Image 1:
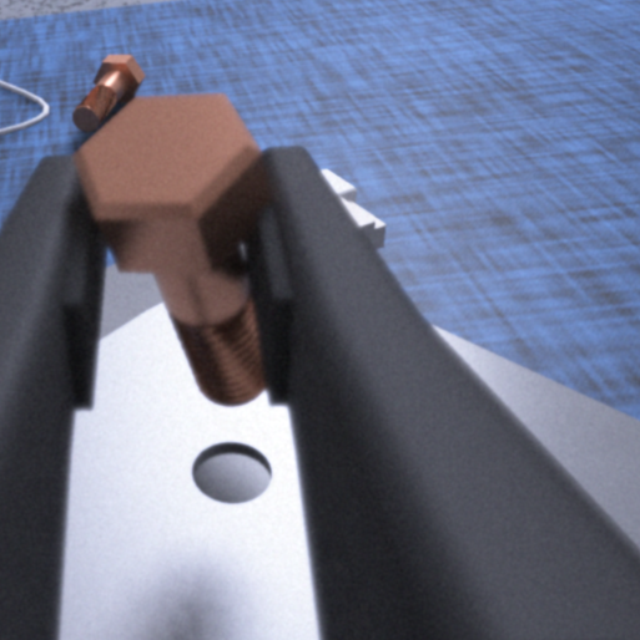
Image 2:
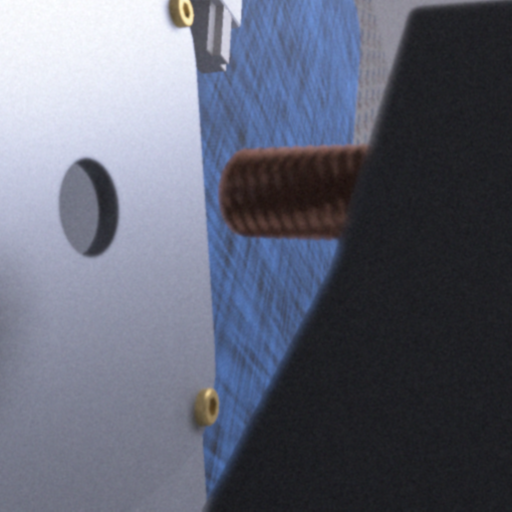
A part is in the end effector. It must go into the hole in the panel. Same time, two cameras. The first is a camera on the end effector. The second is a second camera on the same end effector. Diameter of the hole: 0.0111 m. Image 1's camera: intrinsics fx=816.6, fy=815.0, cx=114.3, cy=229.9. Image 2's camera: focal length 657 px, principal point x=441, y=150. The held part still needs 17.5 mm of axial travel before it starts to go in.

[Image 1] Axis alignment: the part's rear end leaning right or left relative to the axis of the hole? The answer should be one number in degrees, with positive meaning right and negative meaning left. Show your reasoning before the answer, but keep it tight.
Tip at x=233, y=374
30 mm back along its center line: x=185, y=222
If it were straight, that would be at x=228, y=164
The difference has a component of 43.0 px left
At about 9.74 px/mm, that's 43.0 / 9.74 = 4.4 mm
Its rear end leans asin(4.4 / 30) = 8° that way, so its tip points right
So: -8

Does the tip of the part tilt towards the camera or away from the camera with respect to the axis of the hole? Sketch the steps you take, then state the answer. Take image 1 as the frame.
If it were straight, the part would be seen about 48° from end-on
It's seen about 31° from end-on
Its rear end leans 48 - 31 = 17° towards the camera, so its tip points away from the camera
So: away

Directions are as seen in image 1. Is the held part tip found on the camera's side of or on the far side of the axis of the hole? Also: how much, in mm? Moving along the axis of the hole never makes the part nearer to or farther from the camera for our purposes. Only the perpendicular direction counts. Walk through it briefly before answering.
Image 1: tip at x=233, y=374, hole at x=231, y=471
Image 2: tip at x=246, y=192, hole at x=91, y=207
Let g be the gap along the axis, d the offset away from image 1's camera, and s the offset to the right in image 1
s ≈ 0.6 mm
In image 1 it looks 11.8 mm out along the axis: 0.66 g + 0.75 d = 11.8
In image 2 it looks 0.2 mm across the axis (down is positive): -0.64 d + 0.77 s = 0.2
Solving: g = 17.4 mm, d = 0.4 mm
So: 0.4 mm to the far side
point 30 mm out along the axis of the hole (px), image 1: x=226, y=296
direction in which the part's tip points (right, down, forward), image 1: [0.27, 0.63, 0.73]
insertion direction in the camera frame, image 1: [0.10, 0.84, 0.53]
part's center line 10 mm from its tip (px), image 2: x=324, y=192
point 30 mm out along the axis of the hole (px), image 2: x=357, y=179
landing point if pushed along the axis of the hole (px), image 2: x=94, y=208
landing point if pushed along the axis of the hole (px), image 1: x=235, y=469

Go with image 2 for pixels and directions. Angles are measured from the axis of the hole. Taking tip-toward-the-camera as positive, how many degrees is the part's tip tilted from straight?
-19 degrees

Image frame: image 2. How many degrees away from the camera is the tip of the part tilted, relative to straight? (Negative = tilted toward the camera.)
19°
